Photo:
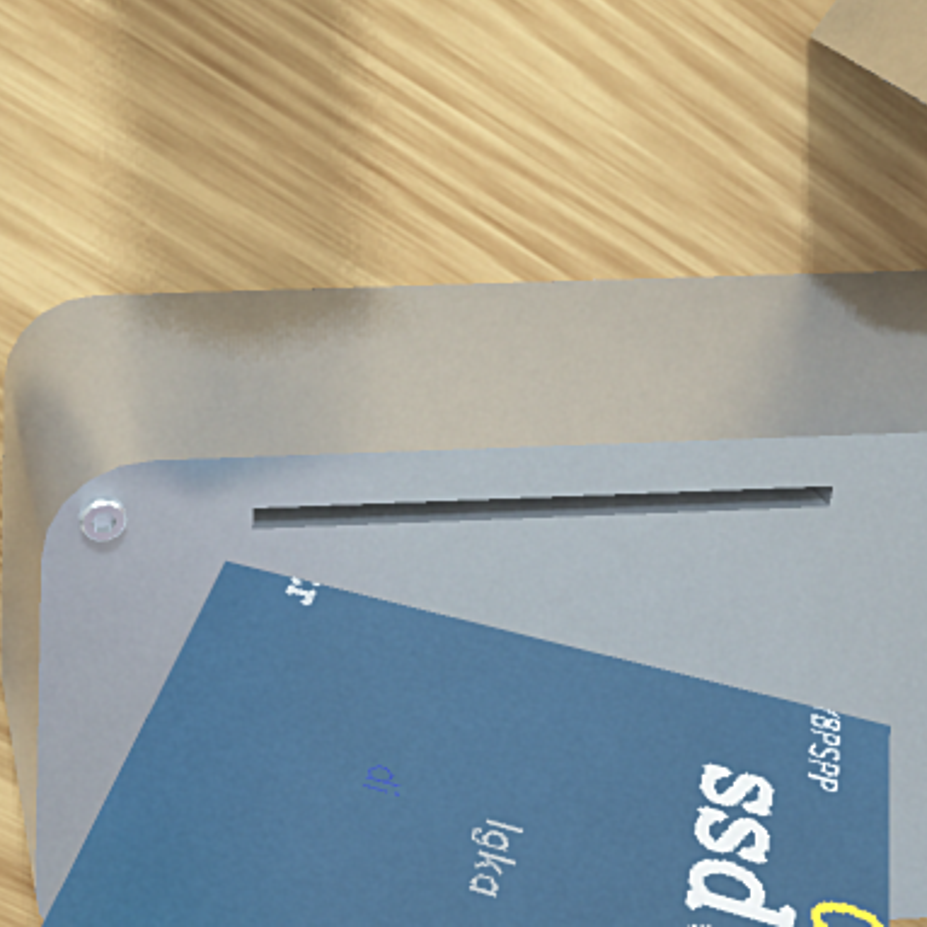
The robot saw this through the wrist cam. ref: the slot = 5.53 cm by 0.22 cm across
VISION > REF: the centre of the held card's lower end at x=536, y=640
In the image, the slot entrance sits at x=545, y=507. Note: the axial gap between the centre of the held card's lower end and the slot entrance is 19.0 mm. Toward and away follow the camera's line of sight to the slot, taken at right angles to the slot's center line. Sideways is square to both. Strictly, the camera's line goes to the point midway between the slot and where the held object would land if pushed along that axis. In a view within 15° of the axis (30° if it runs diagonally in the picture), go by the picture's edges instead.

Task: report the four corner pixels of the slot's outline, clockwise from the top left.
x=255, y=508, x=831, y=486, x=827, y=506, x=253, y=529
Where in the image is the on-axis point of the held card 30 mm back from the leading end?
x=470, y=898
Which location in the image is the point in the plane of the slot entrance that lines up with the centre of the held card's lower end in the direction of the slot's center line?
x=463, y=522
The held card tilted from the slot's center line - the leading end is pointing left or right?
Right
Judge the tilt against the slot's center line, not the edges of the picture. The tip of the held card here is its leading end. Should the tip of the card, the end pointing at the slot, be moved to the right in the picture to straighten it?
No
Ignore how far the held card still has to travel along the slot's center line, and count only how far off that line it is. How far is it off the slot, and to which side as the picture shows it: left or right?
7 mm to the left
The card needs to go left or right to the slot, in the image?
Right
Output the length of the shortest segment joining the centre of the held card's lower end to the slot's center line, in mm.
8 mm
